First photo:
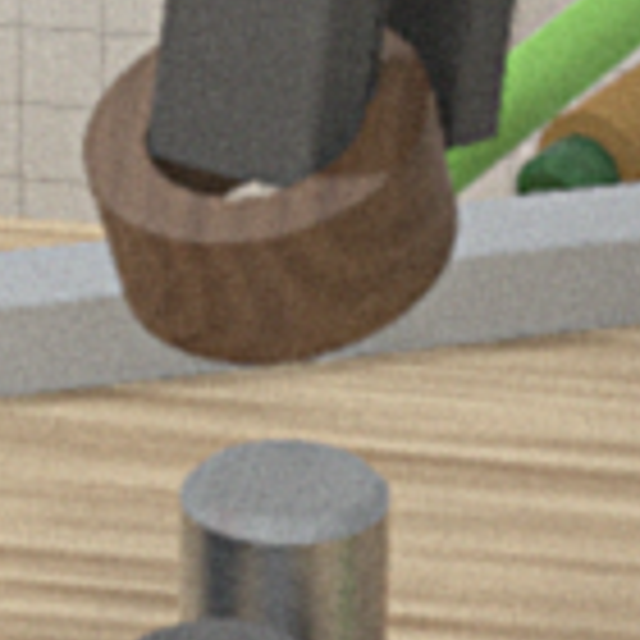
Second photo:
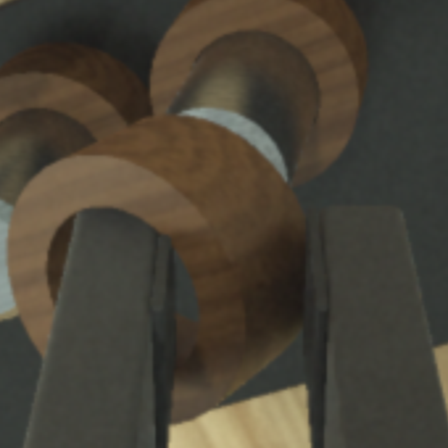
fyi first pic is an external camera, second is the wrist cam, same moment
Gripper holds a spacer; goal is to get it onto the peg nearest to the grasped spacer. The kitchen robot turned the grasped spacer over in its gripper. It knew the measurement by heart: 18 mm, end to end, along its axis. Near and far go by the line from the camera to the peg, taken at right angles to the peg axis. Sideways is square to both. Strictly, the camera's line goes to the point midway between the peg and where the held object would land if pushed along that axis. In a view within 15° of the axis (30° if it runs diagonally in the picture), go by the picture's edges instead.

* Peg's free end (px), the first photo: (285, 478)
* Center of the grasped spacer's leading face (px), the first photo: (289, 246)
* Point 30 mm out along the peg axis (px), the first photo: (290, 228)
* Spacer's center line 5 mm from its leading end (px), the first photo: (280, 212)
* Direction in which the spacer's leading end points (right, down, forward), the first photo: [0.21, 0.73, 0.65]
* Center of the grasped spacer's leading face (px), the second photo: (197, 245)
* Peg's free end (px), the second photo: (210, 184)
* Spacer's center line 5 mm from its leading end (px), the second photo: (177, 258)
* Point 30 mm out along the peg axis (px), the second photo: (168, 270)
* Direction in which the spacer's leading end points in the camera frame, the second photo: [0.52, -0.38, 0.76]
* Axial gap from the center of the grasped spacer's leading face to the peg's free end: 0.026 m
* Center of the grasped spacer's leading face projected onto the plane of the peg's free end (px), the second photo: (231, 172)
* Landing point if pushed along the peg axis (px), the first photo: (284, 461)

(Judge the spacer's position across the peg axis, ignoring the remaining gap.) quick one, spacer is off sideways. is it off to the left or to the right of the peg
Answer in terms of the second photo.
to the right

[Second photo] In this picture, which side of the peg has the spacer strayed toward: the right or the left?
It has strayed toward the right.

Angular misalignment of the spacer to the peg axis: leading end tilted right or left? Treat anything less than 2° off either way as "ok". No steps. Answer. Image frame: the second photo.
Right

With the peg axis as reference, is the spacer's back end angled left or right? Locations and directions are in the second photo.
Left

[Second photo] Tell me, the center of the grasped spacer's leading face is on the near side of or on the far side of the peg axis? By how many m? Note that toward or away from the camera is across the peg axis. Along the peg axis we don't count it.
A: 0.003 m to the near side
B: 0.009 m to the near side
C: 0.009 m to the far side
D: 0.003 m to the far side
A

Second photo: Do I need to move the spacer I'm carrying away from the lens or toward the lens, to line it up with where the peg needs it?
I need to move it away from the lens.
